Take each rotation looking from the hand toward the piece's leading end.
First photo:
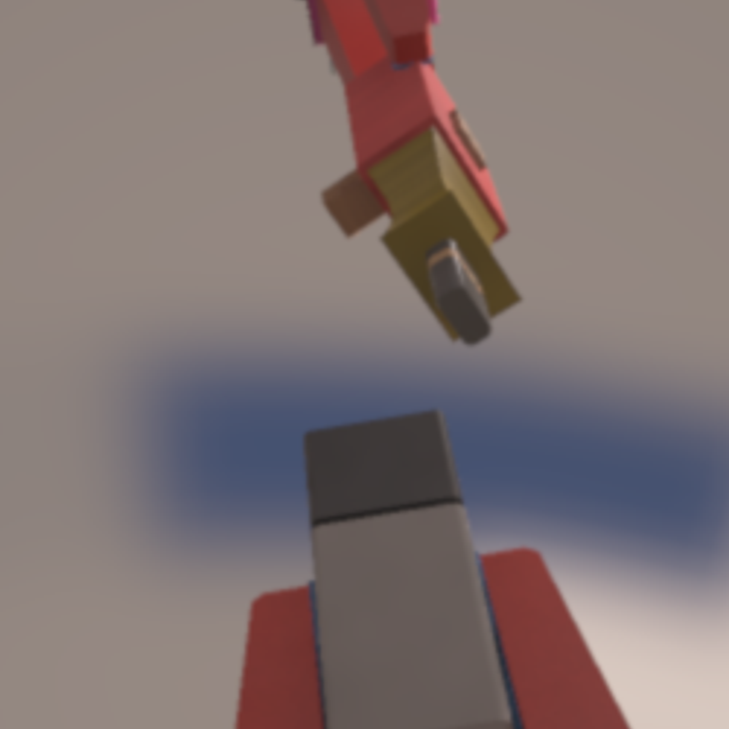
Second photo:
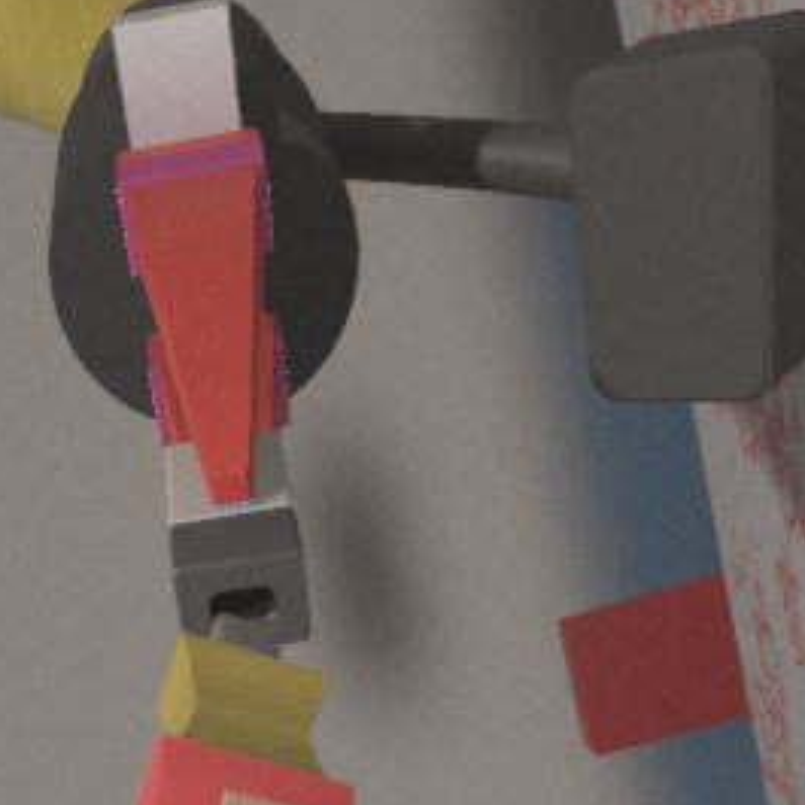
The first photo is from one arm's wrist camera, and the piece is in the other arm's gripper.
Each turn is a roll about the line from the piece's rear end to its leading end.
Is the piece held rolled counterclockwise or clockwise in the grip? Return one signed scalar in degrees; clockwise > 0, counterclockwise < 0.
25
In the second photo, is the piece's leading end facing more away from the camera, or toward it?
away
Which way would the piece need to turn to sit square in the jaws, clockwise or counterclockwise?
counterclockwise
